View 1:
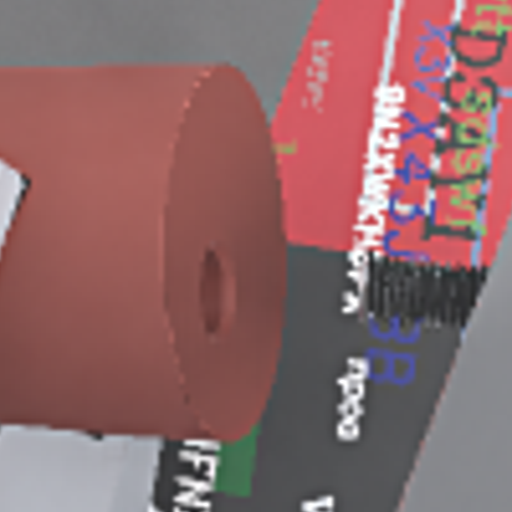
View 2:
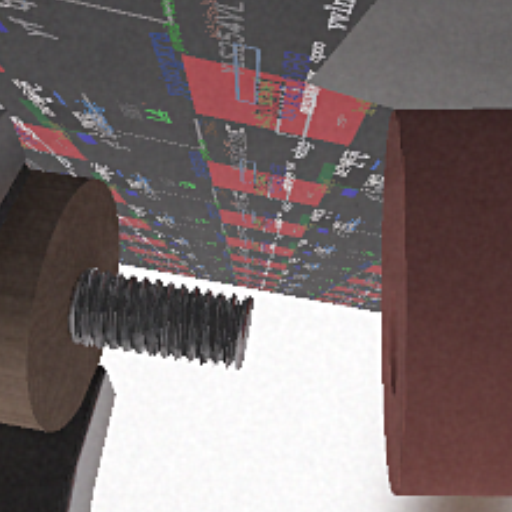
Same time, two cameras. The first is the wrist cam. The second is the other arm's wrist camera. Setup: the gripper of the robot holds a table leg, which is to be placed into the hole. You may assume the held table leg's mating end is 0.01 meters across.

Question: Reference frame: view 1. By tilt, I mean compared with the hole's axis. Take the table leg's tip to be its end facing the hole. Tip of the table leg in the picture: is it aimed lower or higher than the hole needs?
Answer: higher

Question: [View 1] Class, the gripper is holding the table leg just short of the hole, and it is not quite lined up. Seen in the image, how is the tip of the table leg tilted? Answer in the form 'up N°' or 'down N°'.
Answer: up 5°

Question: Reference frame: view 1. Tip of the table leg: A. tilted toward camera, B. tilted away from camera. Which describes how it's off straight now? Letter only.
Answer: A

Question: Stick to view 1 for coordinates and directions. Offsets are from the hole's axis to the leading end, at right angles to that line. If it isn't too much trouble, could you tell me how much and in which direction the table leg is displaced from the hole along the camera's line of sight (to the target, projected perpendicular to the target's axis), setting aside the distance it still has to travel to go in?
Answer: 1 mm away from the camera
